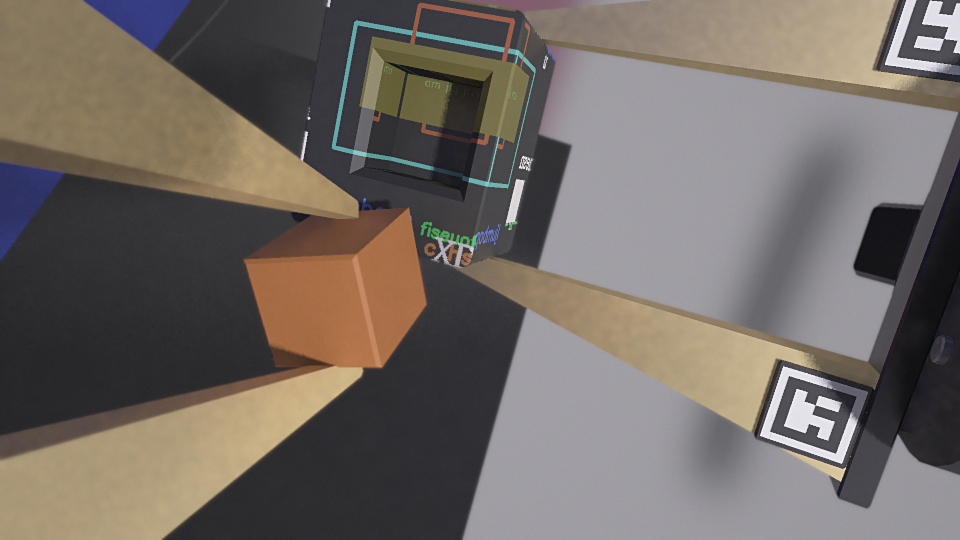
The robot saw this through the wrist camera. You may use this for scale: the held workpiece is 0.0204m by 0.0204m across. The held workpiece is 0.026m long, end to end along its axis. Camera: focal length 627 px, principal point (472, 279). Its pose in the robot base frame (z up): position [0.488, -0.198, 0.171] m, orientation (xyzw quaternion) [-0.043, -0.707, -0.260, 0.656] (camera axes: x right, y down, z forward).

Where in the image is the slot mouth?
(418, 124)
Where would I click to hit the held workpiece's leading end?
(371, 258)
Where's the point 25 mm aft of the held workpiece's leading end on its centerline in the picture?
(314, 313)
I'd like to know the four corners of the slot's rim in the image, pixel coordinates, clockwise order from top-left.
(379, 59), (481, 79), (456, 190), (359, 166)
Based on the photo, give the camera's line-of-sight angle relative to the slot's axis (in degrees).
22°
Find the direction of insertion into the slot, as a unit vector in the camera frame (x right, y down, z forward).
[0.28, -0.12, 0.95]
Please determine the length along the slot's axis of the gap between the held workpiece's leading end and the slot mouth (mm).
5.6 mm
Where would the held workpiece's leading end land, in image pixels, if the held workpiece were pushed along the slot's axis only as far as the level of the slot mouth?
(383, 256)
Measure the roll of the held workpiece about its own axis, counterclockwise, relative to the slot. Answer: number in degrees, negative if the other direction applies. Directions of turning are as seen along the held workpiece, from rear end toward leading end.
17
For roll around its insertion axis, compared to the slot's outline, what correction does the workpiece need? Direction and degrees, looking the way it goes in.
Clockwise 17°
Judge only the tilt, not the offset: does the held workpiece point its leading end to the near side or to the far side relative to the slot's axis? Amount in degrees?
far side, 2°
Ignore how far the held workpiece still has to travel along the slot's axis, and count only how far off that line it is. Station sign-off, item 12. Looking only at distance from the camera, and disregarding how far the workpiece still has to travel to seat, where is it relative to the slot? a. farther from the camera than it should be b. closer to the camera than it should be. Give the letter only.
a
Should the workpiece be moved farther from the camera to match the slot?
No
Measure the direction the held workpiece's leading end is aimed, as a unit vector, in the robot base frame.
[-0.99, -0.03, 0.10]
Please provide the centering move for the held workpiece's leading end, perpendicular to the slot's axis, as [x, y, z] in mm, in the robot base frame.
[-6.6, -27.3, -0.7]
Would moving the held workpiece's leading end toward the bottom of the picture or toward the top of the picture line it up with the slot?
up
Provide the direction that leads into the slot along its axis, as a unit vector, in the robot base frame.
[-0.95, 0.22, 0.23]
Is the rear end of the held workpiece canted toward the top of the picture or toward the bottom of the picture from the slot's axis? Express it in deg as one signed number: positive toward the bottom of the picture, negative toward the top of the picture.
16
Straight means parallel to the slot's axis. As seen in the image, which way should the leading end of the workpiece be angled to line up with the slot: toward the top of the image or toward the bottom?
bottom
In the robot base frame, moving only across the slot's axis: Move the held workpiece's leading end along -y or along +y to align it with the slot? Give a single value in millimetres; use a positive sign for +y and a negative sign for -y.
-27.3
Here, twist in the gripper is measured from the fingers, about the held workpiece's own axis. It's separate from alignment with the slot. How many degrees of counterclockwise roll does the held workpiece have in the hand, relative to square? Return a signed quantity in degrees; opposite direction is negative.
0
